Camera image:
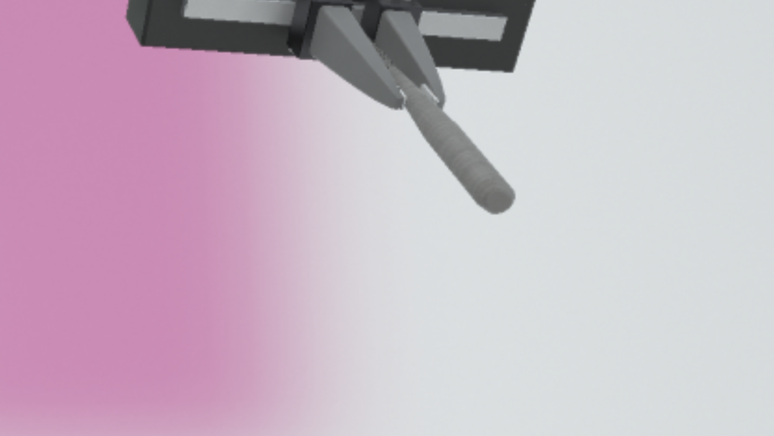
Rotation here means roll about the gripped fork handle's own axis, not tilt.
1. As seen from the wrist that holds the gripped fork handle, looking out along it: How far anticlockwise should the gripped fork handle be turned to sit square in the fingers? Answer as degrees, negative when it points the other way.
-29
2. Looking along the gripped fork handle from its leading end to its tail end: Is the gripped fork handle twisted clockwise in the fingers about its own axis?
yes
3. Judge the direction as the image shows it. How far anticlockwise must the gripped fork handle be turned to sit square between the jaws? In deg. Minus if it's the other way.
+29
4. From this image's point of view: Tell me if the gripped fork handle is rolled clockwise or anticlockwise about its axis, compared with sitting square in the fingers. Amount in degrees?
clockwise, 29°
